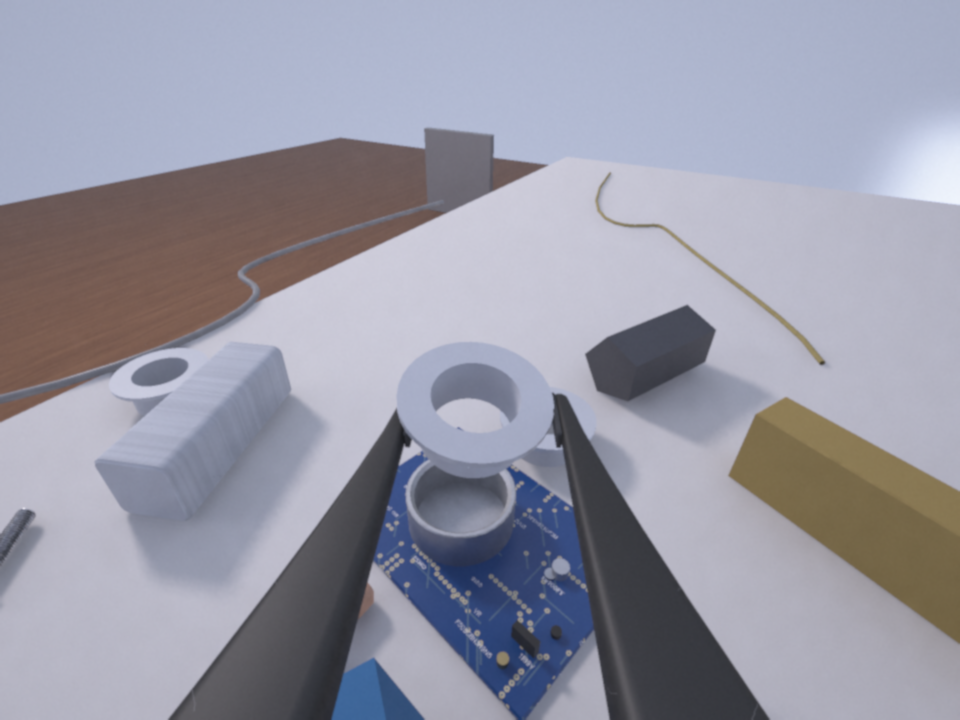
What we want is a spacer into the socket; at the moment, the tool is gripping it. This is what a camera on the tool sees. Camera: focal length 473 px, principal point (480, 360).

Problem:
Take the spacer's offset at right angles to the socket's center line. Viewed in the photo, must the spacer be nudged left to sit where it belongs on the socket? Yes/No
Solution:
Yes

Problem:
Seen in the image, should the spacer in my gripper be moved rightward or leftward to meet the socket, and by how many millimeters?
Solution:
Leftward, 3 mm

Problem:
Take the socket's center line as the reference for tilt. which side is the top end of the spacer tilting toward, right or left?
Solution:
right

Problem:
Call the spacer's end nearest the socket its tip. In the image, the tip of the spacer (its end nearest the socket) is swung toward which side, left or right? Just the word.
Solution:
left

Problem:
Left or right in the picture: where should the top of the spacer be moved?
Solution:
Left

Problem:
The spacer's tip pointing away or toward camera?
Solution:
away

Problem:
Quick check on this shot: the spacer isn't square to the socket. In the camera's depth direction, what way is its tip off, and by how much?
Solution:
Away from the camera, 11.1°

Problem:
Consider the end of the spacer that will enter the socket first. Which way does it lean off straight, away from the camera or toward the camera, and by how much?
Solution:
Away from the camera, 11.1°

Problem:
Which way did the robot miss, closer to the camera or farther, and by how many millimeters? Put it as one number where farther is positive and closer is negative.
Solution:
-12 mm

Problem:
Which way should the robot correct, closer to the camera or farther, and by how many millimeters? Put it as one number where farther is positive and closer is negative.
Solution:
+12 mm
